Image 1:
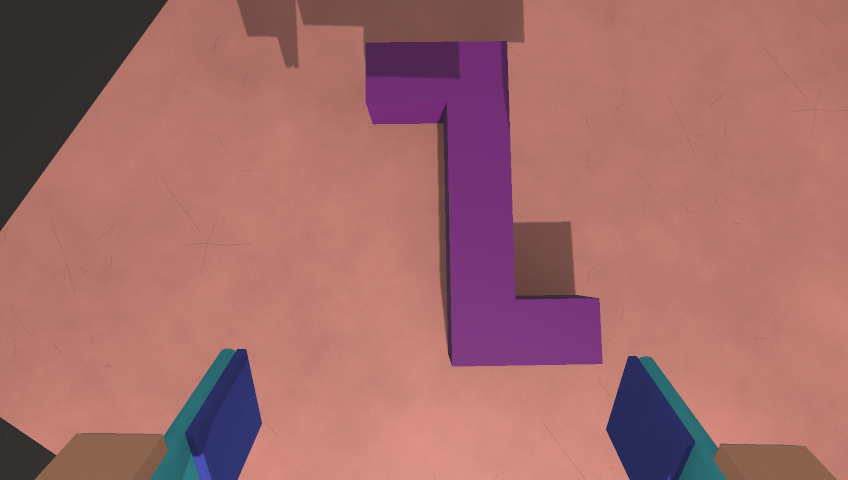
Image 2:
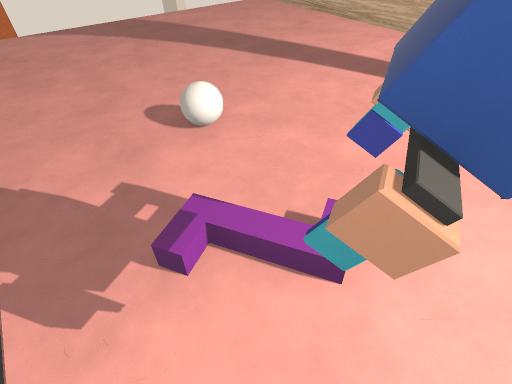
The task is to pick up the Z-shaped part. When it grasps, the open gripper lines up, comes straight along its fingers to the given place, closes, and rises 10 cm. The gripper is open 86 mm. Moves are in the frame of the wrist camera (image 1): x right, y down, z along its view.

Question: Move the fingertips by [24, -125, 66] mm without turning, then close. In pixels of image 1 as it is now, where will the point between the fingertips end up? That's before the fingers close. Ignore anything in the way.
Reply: [491, 18]

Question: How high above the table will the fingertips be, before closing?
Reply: 47 mm

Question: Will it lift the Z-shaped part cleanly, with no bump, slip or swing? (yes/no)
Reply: no

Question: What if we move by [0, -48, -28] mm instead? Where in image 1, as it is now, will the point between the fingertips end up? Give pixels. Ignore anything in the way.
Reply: [440, 168]

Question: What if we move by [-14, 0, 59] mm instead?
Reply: [396, 333]
